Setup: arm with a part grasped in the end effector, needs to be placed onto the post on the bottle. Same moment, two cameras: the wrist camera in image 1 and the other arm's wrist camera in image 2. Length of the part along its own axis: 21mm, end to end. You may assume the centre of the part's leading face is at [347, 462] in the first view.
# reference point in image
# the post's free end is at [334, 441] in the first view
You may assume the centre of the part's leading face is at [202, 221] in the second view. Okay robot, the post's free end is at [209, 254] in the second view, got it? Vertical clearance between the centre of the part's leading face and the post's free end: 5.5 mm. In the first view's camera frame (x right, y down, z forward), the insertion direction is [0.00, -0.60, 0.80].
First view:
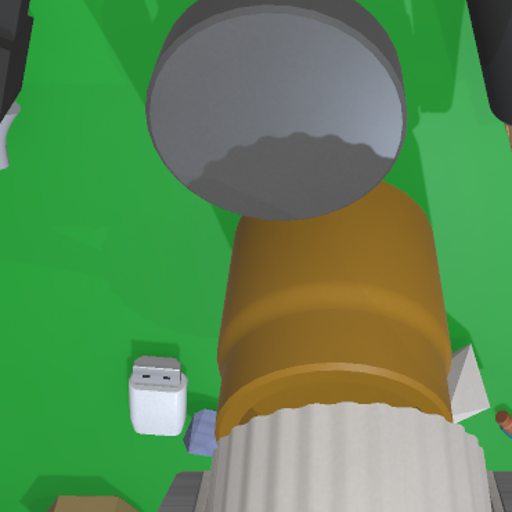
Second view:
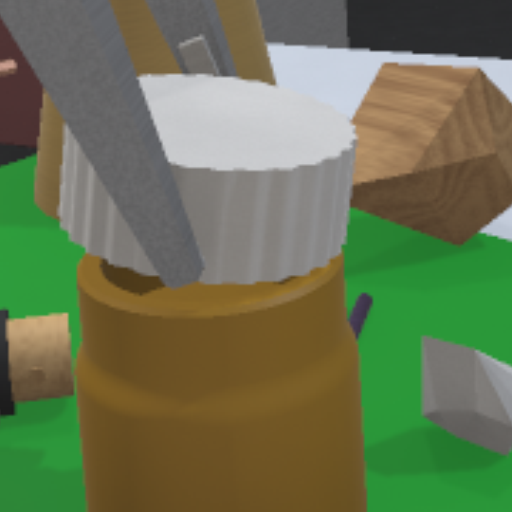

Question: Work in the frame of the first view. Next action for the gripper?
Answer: Swing the part's back end 9° to the near side, pivoting on its leading end. Shift the part 2.8 mm left and 1.4 mm to the far side. Then push it straight on.
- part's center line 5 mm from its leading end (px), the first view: [348, 487]
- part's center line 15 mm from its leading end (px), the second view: [209, 147]
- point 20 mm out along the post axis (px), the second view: [202, 154]
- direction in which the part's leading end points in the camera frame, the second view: [-0.09, 0.97, 0.20]
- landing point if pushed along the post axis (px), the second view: [204, 249]
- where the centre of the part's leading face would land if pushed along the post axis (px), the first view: [347, 437]
